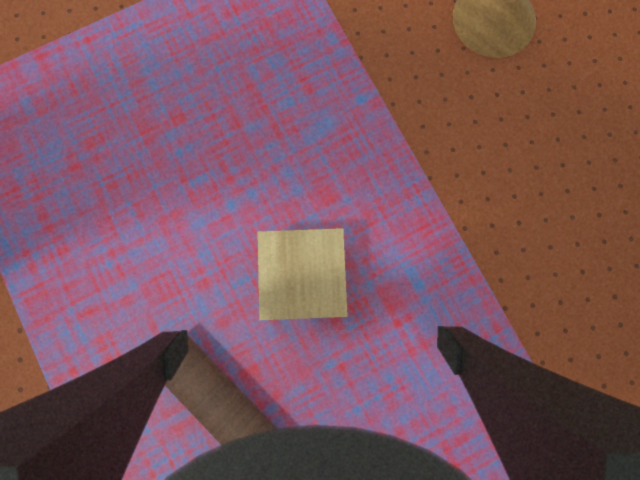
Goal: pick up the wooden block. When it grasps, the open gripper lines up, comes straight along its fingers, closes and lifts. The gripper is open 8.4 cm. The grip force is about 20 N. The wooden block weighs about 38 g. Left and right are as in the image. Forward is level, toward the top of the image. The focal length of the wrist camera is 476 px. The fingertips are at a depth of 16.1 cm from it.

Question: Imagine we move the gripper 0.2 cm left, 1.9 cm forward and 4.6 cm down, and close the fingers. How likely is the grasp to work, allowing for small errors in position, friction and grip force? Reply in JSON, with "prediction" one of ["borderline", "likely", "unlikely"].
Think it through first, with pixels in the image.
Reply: Open fingertips: (213, 290) and (404, 287)
Their height above the table: 4.8 cm
Way in: clear.
Between the pads: nothing. They close 1.0 cm short of it.
Answer: {"prediction": "unlikely"}

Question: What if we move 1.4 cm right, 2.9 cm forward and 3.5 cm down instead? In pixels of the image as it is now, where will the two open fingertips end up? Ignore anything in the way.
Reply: (246, 264) and (446, 261)

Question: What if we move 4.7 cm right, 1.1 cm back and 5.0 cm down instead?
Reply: (323, 358) and (513, 354)
